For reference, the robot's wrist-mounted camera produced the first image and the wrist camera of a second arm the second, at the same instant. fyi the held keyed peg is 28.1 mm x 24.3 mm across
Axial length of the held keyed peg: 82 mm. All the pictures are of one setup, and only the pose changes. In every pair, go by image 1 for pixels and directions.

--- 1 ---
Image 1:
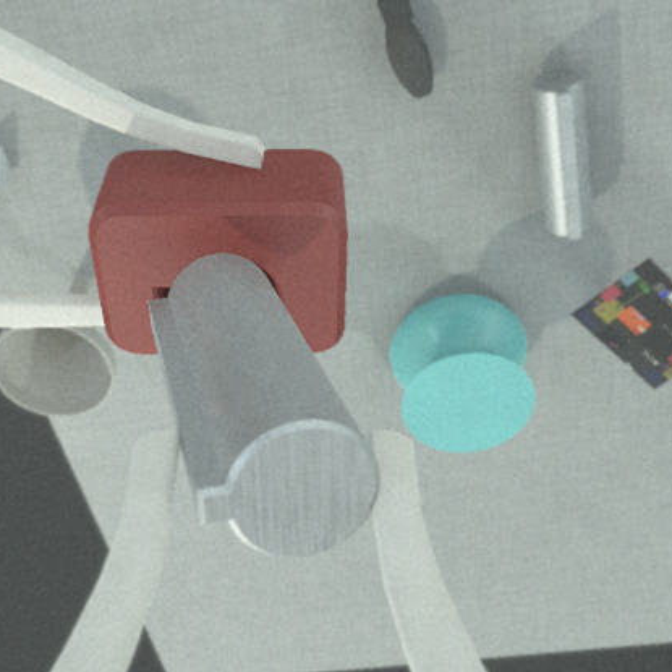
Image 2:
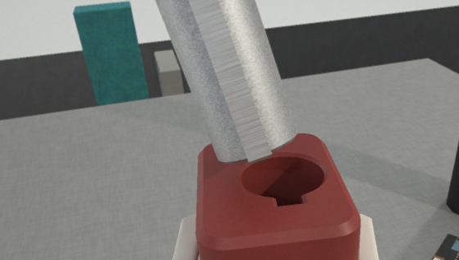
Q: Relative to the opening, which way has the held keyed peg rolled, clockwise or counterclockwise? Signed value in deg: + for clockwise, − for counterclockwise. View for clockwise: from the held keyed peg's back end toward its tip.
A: 0.0
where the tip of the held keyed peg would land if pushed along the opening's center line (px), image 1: [222, 279]
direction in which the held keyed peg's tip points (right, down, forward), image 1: [-0.23, -0.42, 0.88]

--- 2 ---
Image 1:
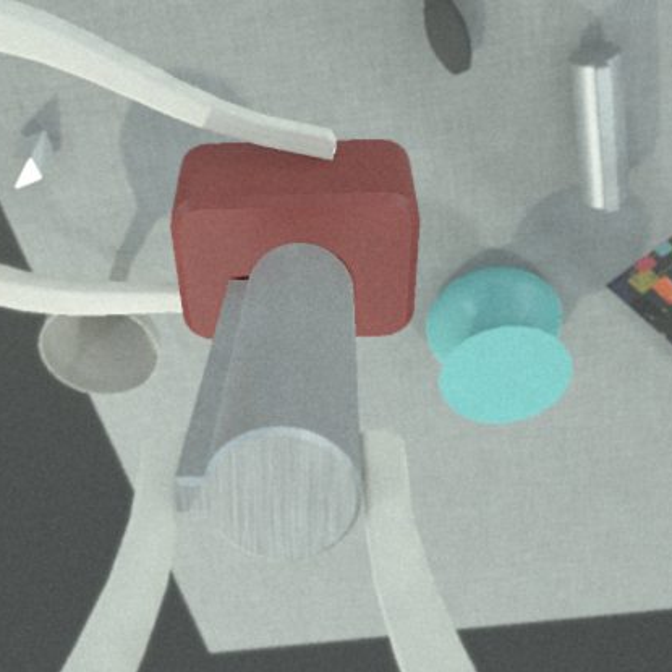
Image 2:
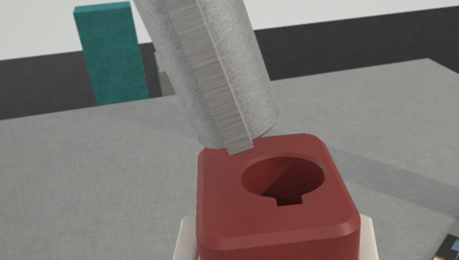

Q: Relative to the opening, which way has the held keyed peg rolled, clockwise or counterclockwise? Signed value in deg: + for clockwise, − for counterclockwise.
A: +1.3
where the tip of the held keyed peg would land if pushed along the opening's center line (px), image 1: [300, 251]
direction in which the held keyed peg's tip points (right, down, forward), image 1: [0.03, -0.46, 0.89]

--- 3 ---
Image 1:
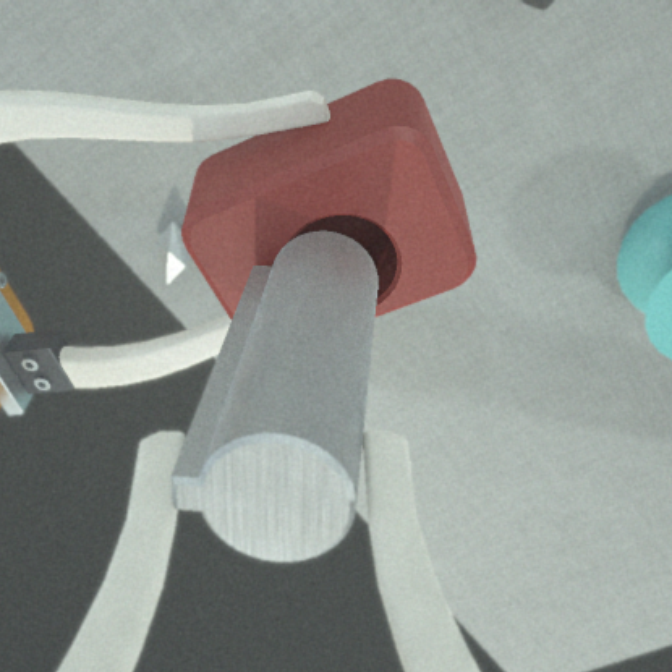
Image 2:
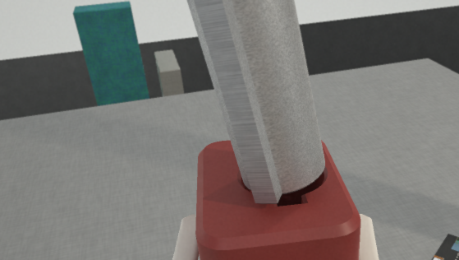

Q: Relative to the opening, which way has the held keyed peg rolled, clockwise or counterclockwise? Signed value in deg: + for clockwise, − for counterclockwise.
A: +25.3
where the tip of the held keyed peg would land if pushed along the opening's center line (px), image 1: [324, 273]
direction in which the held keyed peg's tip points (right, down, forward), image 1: [0.11, -0.50, 0.86]

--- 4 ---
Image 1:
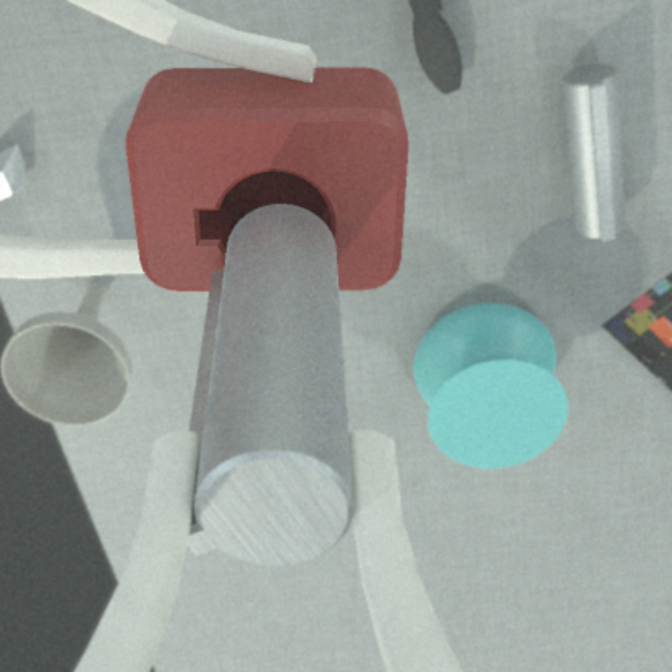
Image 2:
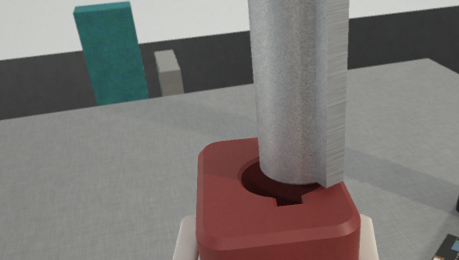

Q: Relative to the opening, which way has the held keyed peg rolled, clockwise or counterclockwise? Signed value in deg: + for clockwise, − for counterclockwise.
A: -27.5
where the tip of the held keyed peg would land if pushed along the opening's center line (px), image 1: [281, 249]
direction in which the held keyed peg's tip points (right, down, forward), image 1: [-0.01, -0.60, 0.80]
